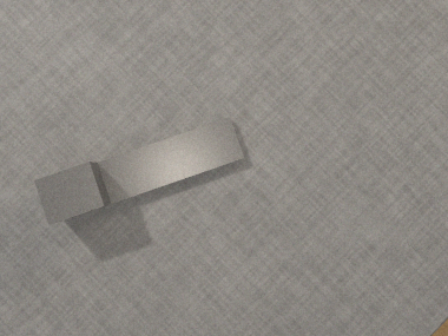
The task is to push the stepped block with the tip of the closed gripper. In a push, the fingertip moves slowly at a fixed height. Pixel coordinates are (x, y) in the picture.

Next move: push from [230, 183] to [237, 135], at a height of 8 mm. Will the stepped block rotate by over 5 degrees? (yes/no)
yes
